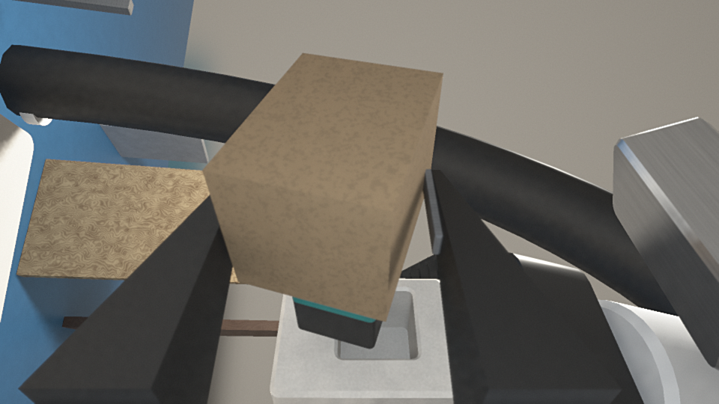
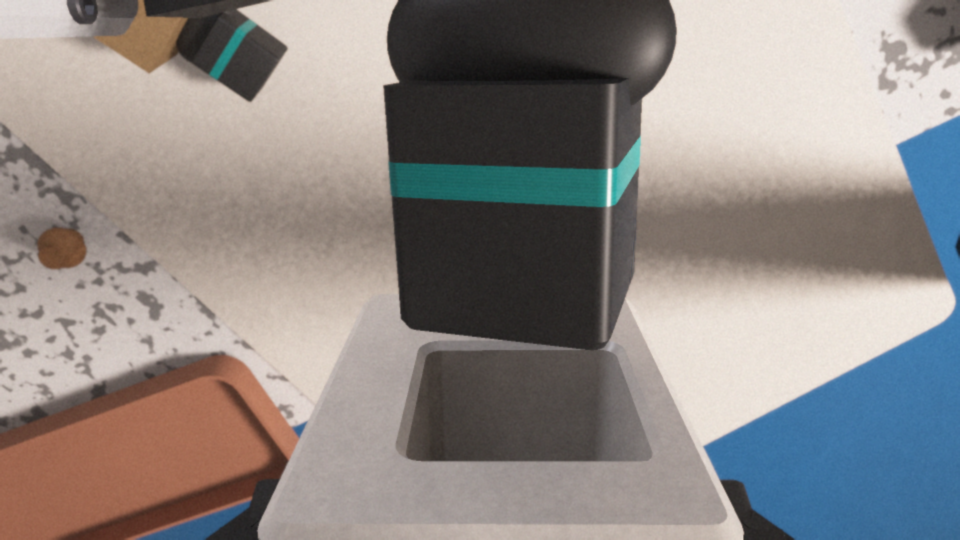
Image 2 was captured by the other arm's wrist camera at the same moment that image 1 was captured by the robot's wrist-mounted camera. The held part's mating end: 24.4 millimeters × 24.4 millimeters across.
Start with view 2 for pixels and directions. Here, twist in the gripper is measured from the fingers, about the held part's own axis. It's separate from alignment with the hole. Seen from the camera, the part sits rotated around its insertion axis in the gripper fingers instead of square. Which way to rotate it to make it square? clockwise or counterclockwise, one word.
counterclockwise
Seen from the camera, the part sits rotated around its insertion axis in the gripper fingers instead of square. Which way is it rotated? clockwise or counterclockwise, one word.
clockwise
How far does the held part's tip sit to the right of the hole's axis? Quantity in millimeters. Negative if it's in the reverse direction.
0.0
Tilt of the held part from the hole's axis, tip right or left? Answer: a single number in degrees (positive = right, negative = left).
1
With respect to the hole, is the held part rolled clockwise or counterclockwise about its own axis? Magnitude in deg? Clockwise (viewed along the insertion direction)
clockwise, 17°
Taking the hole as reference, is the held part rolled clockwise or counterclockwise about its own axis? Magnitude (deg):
clockwise, 17°
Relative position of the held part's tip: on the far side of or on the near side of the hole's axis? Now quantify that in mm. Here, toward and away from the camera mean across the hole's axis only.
far side, 9.6 mm
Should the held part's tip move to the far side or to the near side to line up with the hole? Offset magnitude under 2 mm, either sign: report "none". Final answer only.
near side
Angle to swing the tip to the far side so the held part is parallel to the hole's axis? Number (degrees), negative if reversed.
0
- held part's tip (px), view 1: (347, 307)
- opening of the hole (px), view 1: (376, 321)
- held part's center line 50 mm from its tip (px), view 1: (341, 192)
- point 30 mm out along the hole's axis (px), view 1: (379, 262)
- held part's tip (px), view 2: (525, 301)
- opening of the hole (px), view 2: (524, 390)
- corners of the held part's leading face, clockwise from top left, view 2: (403, 328), (469, 265), (630, 278), (603, 351)
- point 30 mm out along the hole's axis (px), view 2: (526, 130)
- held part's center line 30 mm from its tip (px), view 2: (523, 52)
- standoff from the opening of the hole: 7.2 mm
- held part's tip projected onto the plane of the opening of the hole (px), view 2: (525, 353)
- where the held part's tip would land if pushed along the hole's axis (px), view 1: (347, 319)
